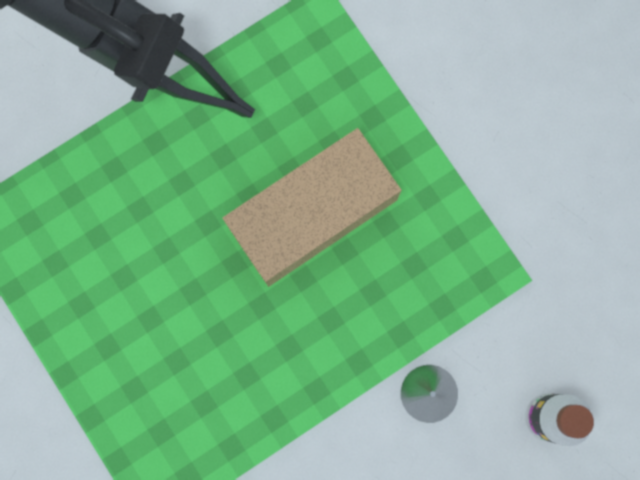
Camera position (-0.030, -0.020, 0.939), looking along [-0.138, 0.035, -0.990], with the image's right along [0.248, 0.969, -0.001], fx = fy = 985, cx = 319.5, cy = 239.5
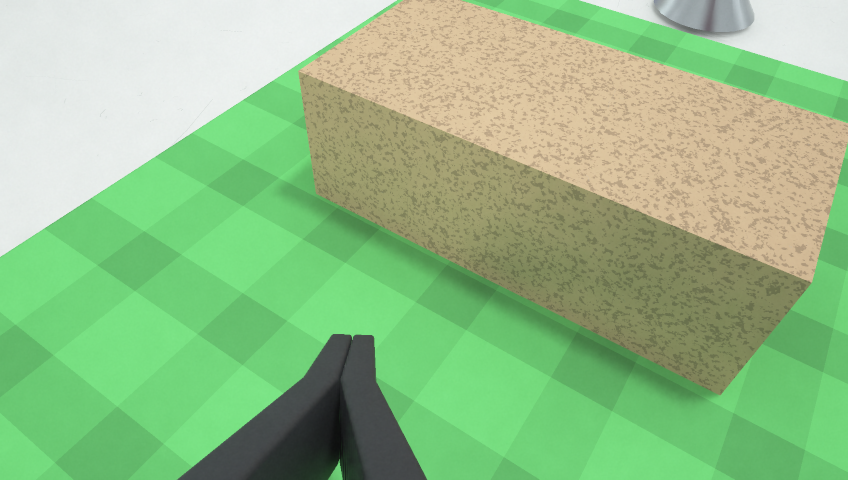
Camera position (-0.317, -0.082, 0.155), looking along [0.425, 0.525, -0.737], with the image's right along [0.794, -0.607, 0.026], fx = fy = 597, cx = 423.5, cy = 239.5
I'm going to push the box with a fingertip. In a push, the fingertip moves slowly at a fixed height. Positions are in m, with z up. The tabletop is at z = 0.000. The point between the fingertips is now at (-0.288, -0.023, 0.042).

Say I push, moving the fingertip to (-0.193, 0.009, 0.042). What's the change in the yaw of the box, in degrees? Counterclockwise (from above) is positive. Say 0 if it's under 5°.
0

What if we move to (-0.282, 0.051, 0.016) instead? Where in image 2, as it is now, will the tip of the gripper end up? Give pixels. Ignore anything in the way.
(245, 236)

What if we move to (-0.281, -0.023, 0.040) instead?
(378, 363)
